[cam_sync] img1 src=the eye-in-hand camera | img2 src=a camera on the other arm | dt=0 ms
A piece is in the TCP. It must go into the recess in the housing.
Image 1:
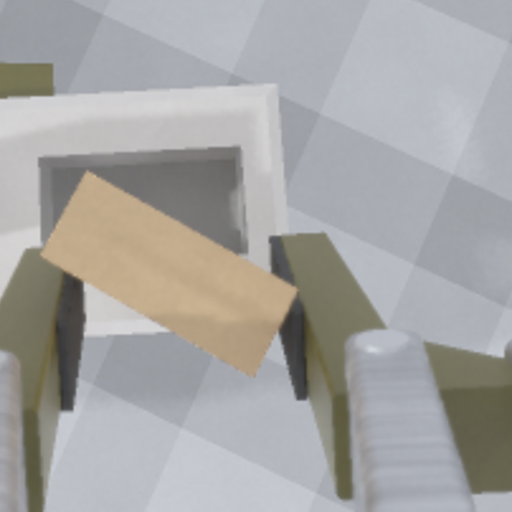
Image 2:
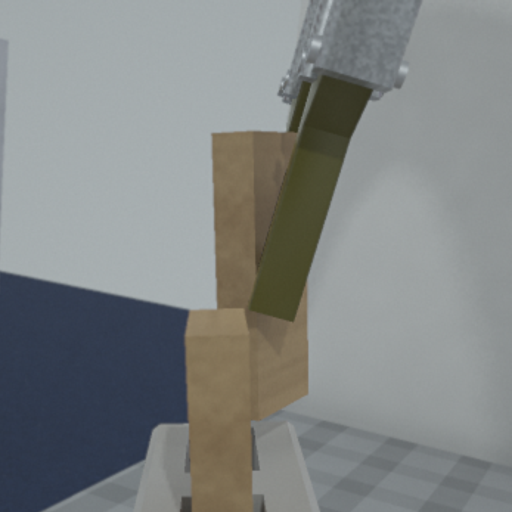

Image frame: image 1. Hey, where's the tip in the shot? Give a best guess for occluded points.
(171, 275)
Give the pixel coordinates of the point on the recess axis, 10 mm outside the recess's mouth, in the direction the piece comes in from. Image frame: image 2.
(220, 403)
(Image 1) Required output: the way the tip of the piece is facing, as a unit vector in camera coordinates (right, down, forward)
[0.03, 0.26, 0.97]
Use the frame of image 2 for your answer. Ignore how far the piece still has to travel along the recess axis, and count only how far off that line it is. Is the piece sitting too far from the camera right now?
Yes
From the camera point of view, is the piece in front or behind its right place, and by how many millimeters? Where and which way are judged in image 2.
Behind, 3.8 mm
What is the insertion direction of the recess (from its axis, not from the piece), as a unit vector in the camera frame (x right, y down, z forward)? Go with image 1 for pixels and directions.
[0.03, 0.26, 0.97]
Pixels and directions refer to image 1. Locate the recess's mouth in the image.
(142, 205)
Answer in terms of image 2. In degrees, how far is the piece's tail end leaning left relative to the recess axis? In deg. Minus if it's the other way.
0
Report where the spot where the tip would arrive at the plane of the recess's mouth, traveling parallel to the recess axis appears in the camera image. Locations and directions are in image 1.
(171, 276)
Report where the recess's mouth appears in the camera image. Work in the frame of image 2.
(221, 448)
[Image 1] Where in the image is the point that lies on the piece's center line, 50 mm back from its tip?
(168, 273)
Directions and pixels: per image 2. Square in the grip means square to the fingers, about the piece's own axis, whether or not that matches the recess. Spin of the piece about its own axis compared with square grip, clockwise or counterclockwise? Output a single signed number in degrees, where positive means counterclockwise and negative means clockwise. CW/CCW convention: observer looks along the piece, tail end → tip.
-32
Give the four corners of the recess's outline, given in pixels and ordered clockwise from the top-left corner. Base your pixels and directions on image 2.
(188, 428), (253, 426), (260, 470), (184, 472)
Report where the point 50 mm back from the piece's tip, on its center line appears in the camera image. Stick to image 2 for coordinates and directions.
(261, 169)
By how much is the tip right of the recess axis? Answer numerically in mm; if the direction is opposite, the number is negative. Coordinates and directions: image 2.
9.8
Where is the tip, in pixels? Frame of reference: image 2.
(265, 404)
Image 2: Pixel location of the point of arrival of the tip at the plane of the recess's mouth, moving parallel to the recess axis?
(266, 441)
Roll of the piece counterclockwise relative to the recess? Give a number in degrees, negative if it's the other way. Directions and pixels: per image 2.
-32
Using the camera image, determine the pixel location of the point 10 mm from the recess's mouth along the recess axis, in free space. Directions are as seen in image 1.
(140, 201)
